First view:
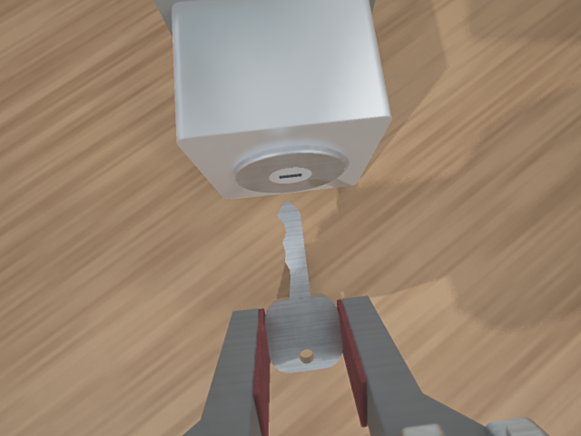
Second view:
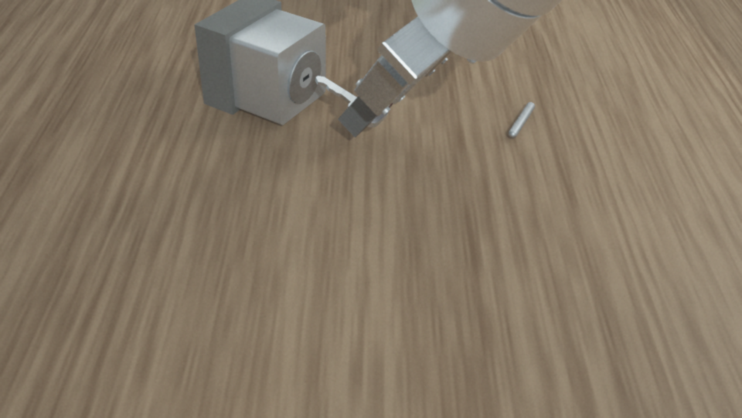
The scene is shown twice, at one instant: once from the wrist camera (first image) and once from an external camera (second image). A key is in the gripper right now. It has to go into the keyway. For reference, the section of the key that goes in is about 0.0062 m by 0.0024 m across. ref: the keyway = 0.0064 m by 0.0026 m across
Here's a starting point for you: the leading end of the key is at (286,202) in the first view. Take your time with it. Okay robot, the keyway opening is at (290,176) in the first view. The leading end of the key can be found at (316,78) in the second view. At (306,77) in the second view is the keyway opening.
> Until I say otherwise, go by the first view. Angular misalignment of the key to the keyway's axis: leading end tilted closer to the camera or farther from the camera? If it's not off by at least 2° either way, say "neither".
Closer
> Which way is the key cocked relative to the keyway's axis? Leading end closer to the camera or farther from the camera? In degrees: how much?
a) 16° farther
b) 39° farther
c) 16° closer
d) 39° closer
c
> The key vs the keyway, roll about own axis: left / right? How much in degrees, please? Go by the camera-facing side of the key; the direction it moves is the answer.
0°
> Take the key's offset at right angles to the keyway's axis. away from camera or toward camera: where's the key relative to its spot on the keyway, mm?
toward camera, 3 mm
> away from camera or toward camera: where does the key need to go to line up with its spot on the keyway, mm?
away from camera, 3 mm
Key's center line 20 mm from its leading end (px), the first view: (296,275)
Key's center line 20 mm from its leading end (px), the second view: (344,96)
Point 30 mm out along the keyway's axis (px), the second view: (349,93)
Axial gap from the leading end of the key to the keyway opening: 9 mm
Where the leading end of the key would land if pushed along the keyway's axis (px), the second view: (304,73)
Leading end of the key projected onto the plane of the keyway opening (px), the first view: (283,172)
